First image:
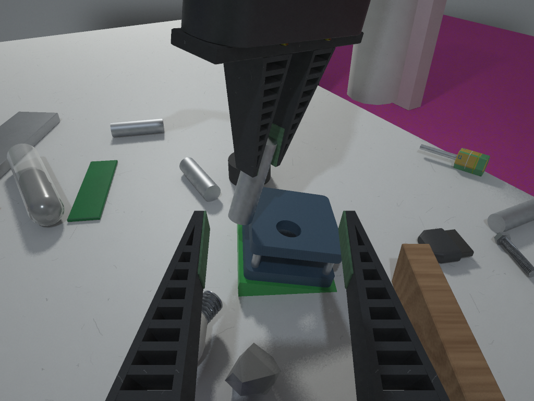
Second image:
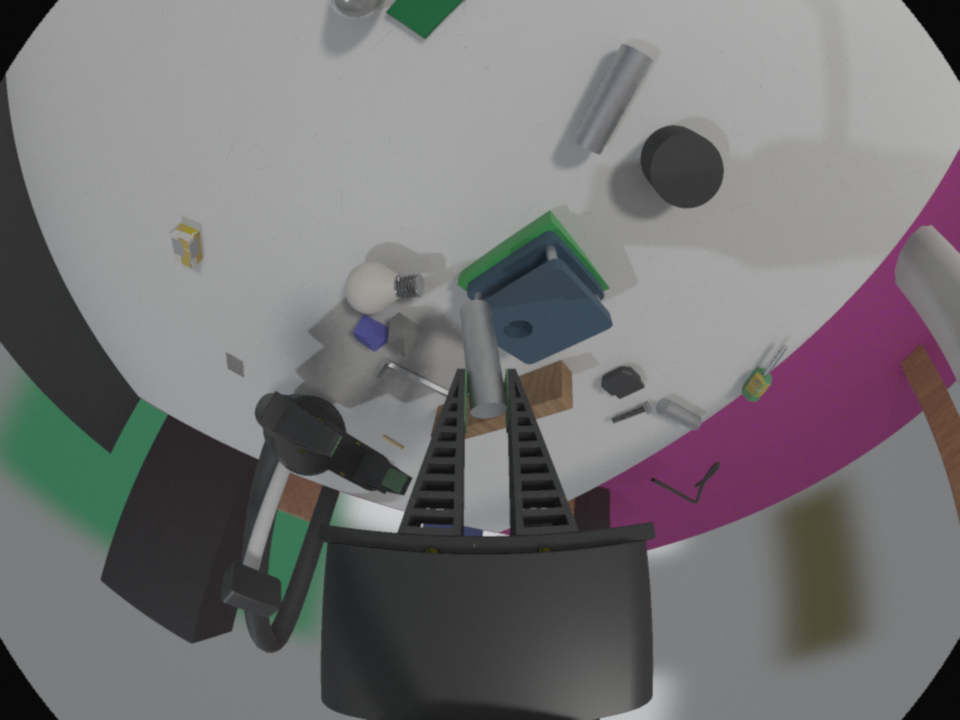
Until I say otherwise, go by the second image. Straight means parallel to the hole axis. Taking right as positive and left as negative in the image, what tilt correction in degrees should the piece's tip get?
6°
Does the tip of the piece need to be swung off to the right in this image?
Yes.
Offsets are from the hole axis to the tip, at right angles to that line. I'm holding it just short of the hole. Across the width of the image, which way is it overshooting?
To the left.
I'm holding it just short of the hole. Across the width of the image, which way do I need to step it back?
To the right.
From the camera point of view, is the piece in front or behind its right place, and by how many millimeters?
In front, 23 mm
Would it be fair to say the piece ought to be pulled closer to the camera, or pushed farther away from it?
pushed
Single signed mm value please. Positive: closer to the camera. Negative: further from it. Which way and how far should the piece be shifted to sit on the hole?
-23
